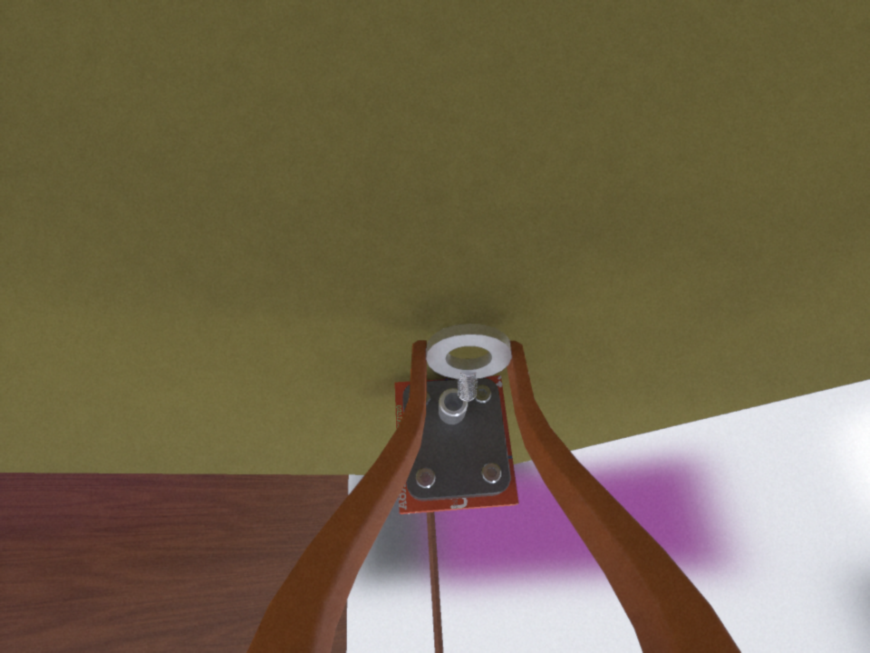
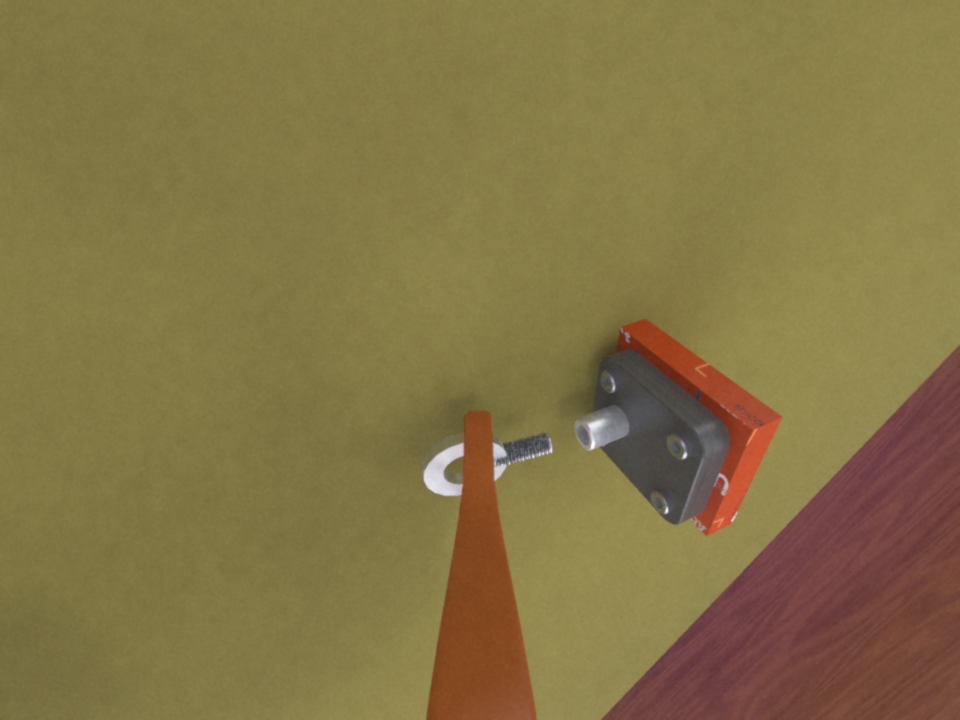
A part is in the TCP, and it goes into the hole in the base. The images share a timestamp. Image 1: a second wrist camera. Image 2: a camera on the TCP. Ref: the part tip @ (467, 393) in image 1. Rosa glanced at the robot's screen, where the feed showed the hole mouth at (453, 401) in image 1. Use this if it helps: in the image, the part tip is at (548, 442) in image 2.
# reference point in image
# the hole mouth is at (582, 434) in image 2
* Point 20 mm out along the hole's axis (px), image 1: (457, 378)
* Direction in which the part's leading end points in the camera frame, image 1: [0.04, 0.58, 0.81]
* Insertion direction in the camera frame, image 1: [-0.01, 0.43, 0.90]
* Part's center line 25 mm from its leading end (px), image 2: (439, 470)
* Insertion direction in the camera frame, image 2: [0.90, -0.28, 0.32]
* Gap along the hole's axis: 10.0 mm
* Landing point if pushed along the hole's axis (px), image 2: (585, 428)
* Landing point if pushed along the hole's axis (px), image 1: (464, 403)
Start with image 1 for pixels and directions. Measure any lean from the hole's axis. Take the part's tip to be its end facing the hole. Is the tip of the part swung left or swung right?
It's swung right.
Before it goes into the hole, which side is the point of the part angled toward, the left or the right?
It's angled toward the right.
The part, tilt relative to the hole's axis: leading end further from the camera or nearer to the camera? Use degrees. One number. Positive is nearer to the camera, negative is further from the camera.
9
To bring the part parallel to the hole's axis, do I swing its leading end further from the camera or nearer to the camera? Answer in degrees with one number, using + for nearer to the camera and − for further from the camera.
-9
